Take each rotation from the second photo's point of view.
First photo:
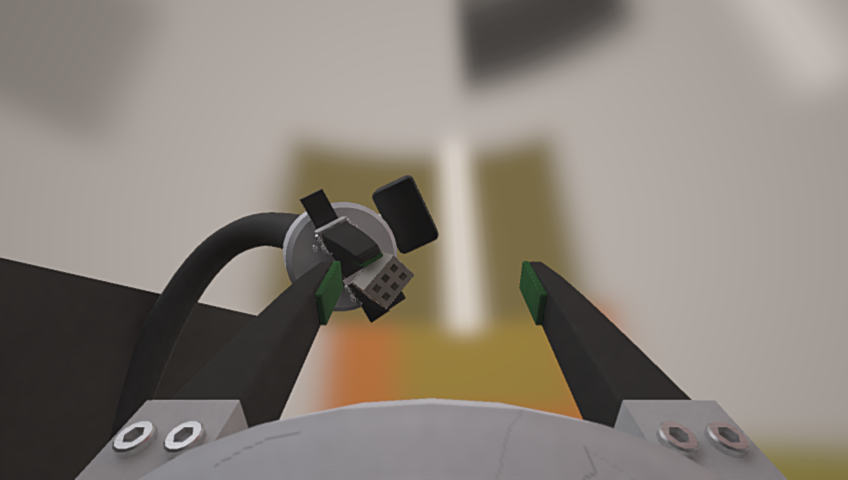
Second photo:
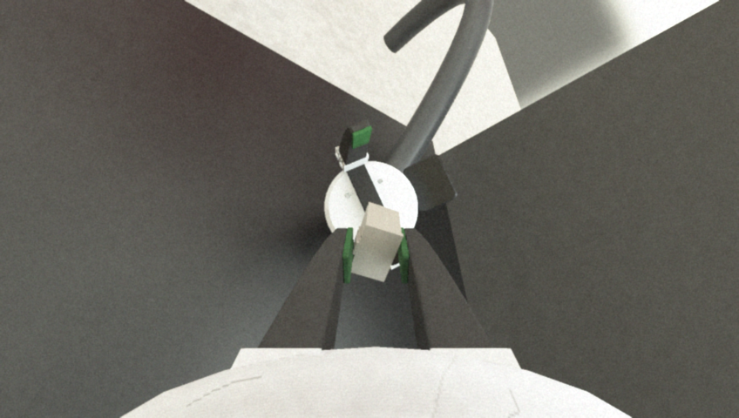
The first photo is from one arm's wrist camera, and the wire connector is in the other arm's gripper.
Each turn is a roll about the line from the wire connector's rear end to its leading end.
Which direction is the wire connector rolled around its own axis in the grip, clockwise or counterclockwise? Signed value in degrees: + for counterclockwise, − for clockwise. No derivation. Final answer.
-19
